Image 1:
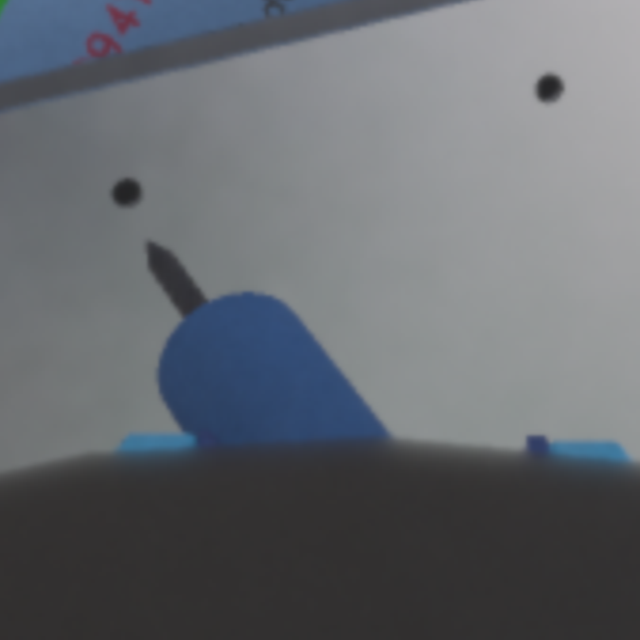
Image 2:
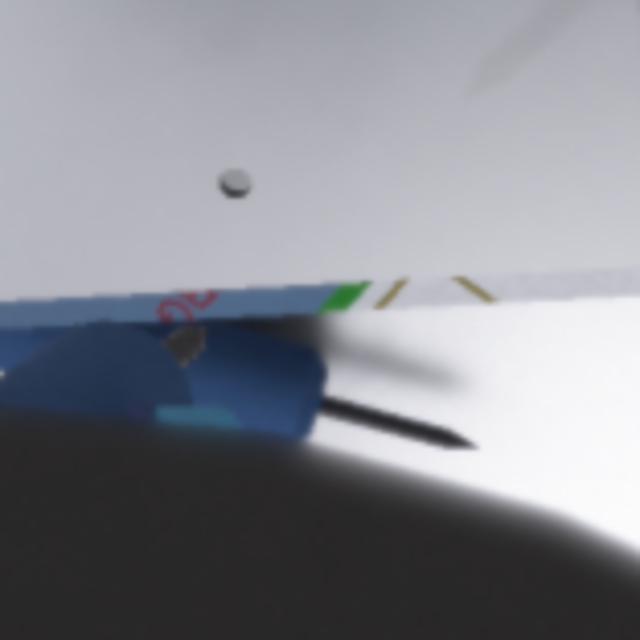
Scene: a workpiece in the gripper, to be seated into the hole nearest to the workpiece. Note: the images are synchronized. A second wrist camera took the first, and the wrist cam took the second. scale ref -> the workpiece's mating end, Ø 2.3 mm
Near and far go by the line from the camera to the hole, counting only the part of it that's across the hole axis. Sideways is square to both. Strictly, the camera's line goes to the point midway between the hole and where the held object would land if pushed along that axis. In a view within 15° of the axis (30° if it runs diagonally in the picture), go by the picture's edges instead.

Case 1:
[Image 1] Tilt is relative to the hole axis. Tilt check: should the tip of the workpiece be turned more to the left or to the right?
right
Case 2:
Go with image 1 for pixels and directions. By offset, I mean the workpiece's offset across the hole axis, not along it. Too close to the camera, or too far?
Too close.
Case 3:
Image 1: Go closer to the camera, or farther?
Farther.
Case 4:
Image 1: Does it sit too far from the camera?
No.
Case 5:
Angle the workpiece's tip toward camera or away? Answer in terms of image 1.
away
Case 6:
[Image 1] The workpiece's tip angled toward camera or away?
toward
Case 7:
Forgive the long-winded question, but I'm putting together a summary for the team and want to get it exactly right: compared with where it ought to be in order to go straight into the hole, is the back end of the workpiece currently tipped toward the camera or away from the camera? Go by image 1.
Away
